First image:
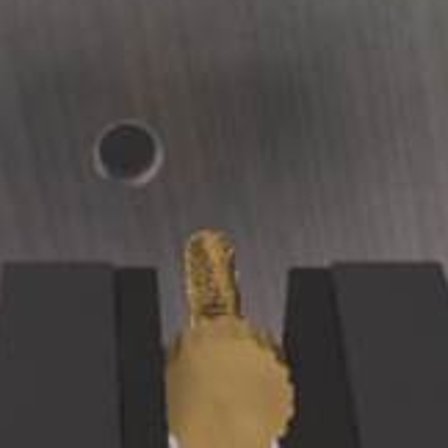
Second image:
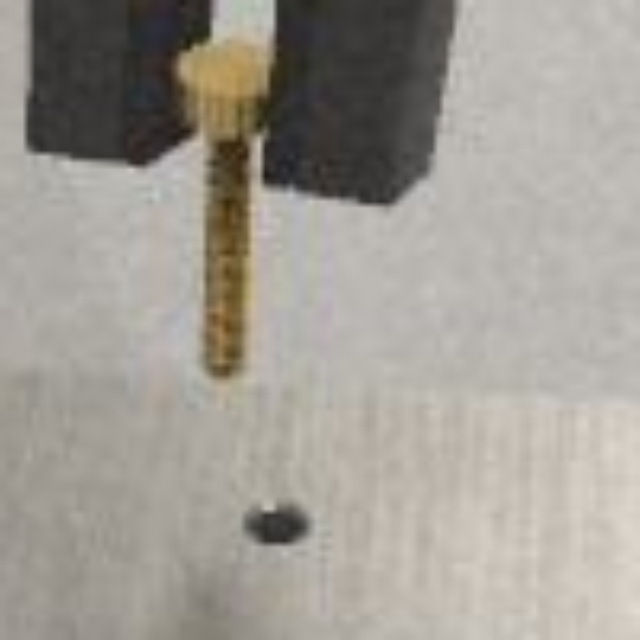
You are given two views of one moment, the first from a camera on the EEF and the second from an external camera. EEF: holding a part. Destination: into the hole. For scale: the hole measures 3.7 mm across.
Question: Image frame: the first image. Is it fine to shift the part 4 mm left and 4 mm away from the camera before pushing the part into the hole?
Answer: Not yet. That move goes the wrong way. Swing the part's rear end 2.0° right, pivoting on its tip. Shift the part 4 mm left and 4 mm toward the camera. Then slide it straight in.
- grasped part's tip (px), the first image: [208, 252]
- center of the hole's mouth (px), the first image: [127, 153]
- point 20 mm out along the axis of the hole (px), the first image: [142, 258]
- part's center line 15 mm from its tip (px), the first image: [219, 345]
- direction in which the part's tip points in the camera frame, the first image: [0.04, -0.33, 0.94]
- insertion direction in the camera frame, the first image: [0.00, -0.32, 0.95]
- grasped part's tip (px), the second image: [223, 368]
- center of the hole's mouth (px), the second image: [276, 522]
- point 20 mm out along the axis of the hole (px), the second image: [275, 263]
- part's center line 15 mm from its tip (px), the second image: [229, 172]
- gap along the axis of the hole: 9 mm
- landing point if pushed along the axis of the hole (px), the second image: [225, 477]
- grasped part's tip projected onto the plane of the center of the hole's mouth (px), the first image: [198, 207]
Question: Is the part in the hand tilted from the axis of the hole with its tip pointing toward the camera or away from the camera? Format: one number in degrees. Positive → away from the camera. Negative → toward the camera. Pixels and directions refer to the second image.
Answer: +0.4
